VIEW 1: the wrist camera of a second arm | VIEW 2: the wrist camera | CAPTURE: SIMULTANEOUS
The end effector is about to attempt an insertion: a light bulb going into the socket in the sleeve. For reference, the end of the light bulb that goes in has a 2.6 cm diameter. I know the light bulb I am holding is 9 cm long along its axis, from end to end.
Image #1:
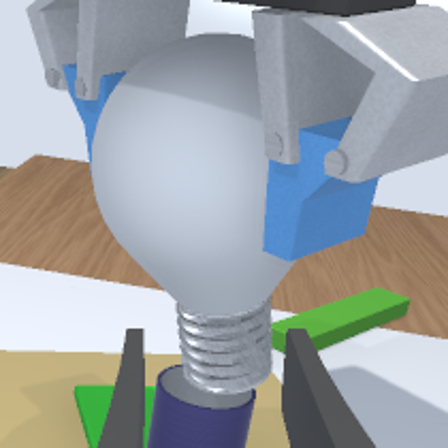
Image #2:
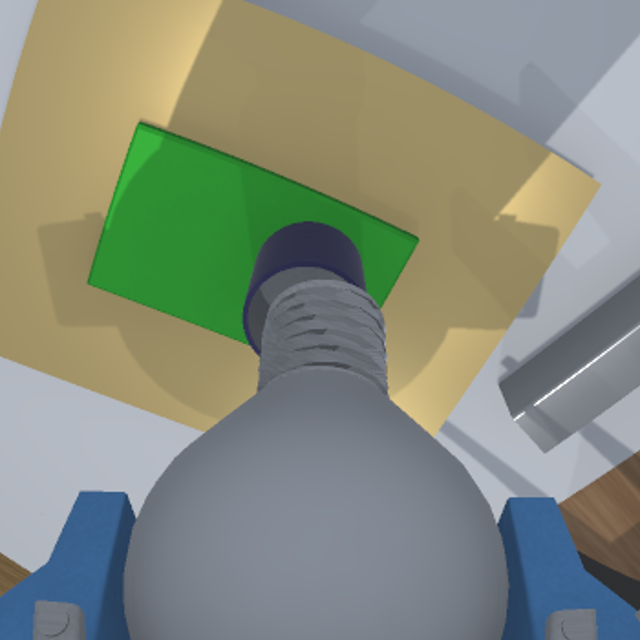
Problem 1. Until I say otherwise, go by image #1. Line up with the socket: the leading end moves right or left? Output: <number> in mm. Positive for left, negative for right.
5.0

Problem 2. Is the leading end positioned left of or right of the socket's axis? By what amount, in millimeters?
5.0 mm right

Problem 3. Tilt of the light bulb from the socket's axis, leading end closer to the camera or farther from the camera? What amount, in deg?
11 deg farther

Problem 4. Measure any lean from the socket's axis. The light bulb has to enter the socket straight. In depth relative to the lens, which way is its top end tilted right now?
Toward the lens

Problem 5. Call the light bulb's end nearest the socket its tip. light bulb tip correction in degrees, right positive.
-12

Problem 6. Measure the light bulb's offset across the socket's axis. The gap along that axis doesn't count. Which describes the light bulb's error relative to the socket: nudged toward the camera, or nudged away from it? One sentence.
It's nudged toward the camera.

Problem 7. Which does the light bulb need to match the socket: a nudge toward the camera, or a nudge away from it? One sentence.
It needs a nudge away from the camera.
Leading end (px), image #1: (227, 369)
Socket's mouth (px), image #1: (206, 385)
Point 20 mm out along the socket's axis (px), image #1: (217, 322)
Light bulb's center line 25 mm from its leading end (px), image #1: (222, 292)
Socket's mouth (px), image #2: (306, 321)
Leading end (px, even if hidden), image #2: (324, 322)
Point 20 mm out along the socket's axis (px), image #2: (303, 365)
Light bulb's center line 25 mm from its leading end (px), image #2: (322, 413)
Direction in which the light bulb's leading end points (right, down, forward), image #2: [0.04, -0.80, 0.60]
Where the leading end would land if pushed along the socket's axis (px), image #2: (324, 309)
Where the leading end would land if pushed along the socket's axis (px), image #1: (223, 390)

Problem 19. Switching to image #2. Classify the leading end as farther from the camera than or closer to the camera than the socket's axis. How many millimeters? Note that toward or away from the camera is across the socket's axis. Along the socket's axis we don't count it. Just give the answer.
3.0 mm closer

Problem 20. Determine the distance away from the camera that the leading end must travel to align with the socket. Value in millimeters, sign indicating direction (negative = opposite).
3.0
